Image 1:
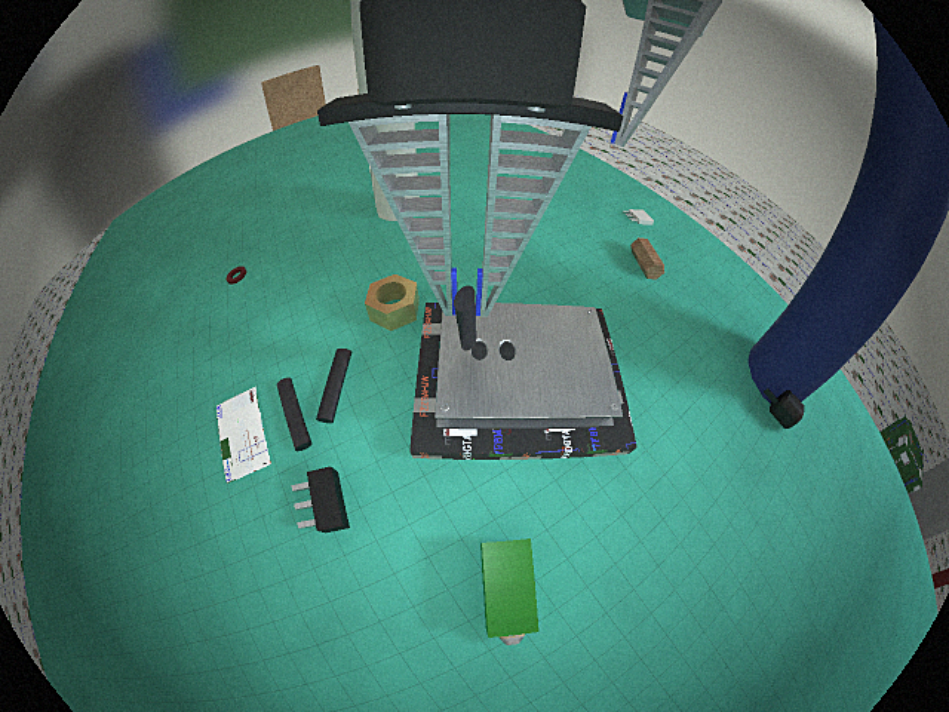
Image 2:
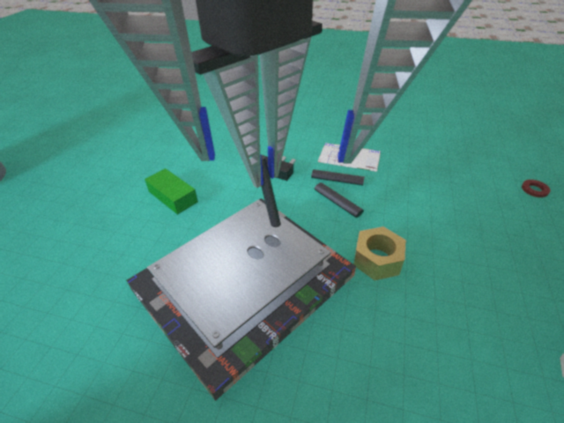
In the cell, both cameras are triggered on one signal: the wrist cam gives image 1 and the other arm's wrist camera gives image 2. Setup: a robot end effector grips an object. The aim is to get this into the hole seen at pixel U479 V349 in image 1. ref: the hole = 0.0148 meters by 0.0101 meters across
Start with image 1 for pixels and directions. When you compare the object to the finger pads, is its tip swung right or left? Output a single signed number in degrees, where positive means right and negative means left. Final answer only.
2
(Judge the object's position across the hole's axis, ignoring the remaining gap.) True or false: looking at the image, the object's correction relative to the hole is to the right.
True
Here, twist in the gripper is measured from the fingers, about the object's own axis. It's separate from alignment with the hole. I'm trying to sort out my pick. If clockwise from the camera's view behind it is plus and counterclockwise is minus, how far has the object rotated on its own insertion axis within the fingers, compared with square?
23°
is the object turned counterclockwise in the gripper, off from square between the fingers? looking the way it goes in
no
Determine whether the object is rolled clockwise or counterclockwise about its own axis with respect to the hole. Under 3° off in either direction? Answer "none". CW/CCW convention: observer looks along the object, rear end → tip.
Clockwise
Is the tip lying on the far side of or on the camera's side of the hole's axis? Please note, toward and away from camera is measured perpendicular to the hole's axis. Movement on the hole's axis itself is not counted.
Camera's side
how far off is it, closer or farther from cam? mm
closer, 3 mm
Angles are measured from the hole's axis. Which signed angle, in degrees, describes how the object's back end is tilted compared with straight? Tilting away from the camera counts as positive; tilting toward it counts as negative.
-18°
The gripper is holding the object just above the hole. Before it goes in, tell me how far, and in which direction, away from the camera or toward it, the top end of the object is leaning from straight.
18 degrees, toward the camera
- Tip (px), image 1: [468, 340]
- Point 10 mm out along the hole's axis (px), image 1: [479, 339]
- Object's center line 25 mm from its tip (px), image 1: [467, 325]
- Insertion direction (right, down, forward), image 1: [-0.02, 0.55, 0.83]
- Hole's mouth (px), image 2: [272, 240]
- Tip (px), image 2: [275, 223]
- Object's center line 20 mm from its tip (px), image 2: [270, 201]
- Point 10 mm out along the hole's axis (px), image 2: [272, 231]
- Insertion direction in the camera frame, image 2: [0.02, 0.73, 0.68]
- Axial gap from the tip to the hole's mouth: 12 mm
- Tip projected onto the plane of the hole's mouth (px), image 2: [276, 234]
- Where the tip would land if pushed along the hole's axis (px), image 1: [468, 352]
